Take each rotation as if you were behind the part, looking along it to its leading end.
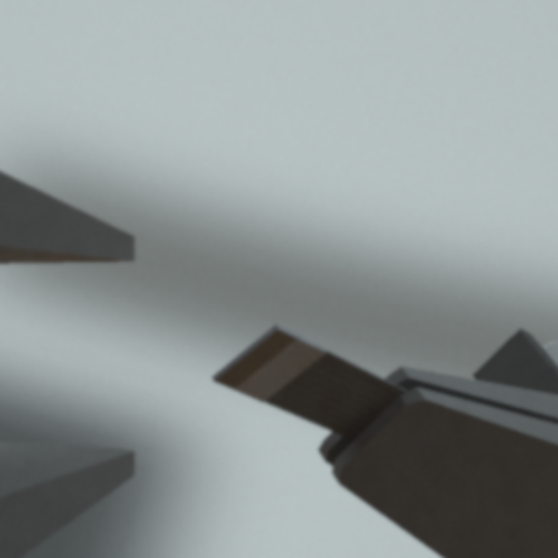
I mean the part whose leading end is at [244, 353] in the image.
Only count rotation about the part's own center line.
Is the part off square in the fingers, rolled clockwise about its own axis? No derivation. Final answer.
no

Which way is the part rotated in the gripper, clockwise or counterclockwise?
counterclockwise
